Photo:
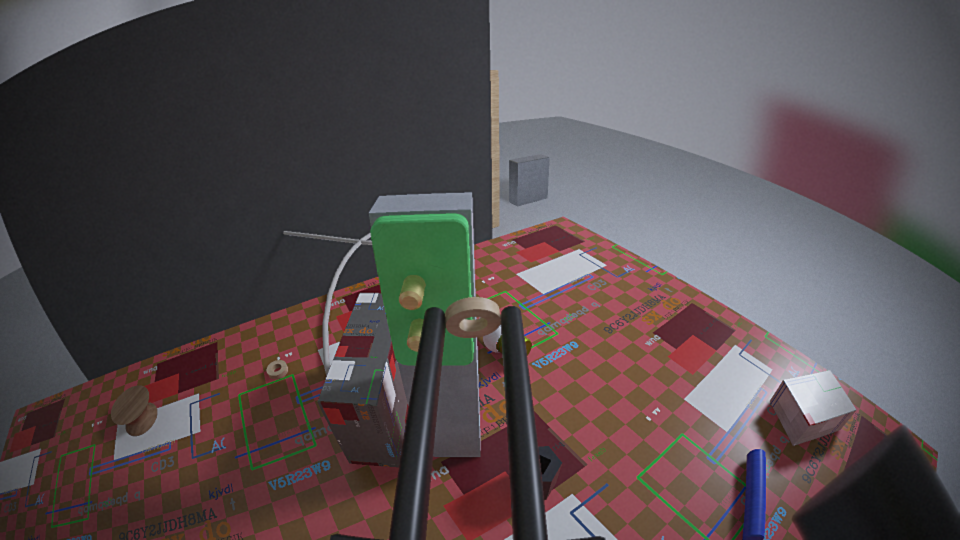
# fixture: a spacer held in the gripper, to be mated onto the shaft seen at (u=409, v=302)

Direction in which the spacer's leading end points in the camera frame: [-0.10, -0.77, 0.63]
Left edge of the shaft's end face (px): (401, 301)
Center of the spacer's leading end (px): (472, 312)
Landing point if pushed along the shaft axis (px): (472, 304)

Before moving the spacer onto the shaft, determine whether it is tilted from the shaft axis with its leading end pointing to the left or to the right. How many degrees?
8.9° left

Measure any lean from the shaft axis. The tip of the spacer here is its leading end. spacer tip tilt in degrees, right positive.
-8.9
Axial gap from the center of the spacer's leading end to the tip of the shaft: 5.5 mm

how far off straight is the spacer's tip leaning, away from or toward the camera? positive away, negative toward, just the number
-17.3°

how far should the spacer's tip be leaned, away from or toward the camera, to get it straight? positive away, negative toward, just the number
+17.3°

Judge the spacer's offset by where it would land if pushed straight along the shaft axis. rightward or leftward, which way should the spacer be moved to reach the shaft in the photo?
leftward
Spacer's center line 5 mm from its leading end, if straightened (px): (472, 320)
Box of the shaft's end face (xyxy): [401, 296, 417, 309]
